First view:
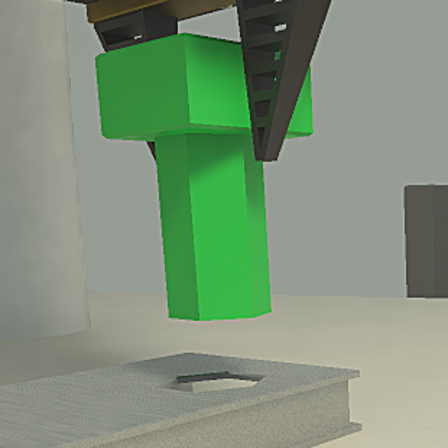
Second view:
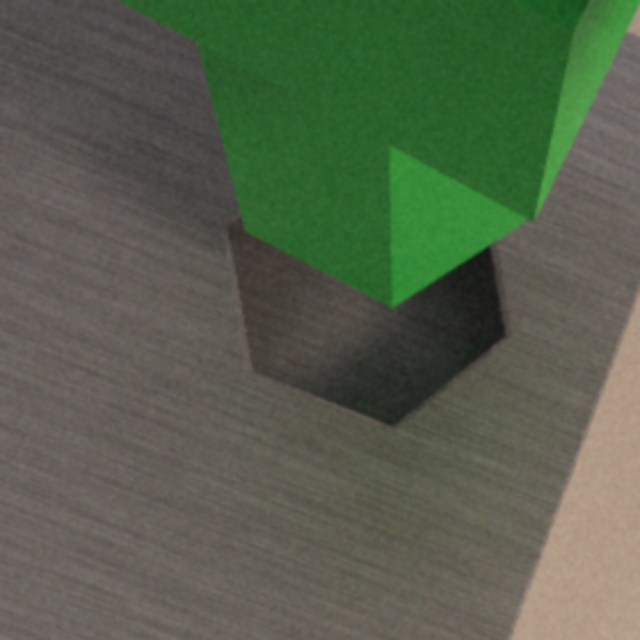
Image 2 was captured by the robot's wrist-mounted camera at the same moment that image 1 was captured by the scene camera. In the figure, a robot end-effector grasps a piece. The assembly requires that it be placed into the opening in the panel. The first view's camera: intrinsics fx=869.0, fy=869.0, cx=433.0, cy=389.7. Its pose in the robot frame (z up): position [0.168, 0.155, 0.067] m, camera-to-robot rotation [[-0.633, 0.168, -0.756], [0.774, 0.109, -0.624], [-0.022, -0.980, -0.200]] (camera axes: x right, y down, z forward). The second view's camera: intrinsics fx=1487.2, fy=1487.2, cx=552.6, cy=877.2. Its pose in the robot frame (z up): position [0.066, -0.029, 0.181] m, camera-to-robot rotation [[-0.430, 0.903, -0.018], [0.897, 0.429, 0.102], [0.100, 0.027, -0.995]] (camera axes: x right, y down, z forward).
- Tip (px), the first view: (221, 315)
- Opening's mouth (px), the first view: (212, 381)
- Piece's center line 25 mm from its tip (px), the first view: (215, 230)
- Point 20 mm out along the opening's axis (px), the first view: (207, 314)
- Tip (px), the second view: (380, 145)
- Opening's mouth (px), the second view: (367, 276)
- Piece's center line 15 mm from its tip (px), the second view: (377, 61)
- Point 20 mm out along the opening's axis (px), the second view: (362, 196)
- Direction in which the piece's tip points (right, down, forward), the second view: [-0.10, -0.02, 0.99]
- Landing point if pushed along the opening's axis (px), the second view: (382, 228)
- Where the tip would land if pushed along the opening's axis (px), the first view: (225, 378)
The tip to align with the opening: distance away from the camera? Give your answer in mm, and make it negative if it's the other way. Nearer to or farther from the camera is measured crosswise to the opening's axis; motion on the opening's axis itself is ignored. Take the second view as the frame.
-5.0
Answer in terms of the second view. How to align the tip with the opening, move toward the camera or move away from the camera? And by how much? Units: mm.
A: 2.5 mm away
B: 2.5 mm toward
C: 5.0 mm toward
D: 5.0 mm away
C
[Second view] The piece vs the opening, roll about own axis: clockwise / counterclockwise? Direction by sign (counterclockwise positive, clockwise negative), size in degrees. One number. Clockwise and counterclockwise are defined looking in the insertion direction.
-5
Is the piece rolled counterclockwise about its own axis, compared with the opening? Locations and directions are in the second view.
No
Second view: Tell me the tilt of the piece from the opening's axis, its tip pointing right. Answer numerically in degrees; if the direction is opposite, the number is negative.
0
